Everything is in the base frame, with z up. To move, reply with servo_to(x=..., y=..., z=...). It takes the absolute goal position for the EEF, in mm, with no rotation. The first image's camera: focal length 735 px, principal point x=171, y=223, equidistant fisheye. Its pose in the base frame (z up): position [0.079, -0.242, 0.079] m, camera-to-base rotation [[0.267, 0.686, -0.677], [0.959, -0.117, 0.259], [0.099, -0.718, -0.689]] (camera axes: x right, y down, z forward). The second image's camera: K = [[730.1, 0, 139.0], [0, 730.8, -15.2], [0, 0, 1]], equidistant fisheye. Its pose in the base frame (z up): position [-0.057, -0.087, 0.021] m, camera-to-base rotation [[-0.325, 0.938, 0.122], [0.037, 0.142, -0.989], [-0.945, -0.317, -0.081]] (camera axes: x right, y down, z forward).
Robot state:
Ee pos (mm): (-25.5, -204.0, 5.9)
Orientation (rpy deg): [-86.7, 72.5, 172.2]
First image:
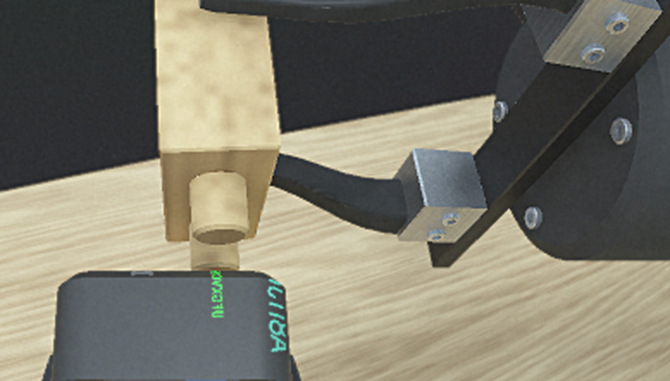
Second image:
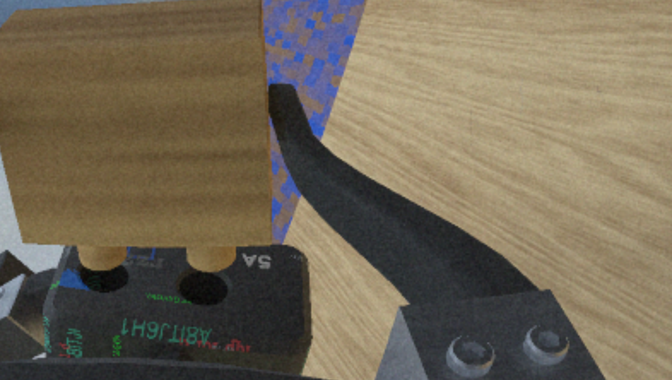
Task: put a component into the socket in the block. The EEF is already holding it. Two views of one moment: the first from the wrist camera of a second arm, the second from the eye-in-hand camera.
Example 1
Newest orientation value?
[-86.7, 72.5, 172.2]
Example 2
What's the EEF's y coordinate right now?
-204.0
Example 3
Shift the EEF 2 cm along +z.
servo_to(x=-25.5, y=-204.0, z=25.9)
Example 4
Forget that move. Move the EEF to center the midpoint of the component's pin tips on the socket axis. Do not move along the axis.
servo_to(x=-27.1, y=-210.4, z=5.9)
